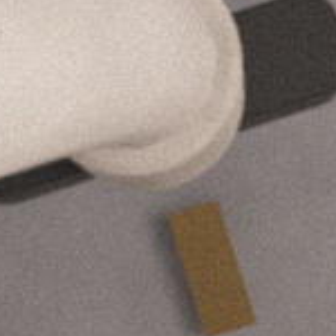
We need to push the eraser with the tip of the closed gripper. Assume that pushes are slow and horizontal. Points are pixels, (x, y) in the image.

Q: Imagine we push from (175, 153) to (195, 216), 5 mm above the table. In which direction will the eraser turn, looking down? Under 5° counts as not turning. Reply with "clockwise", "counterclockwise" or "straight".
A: straight
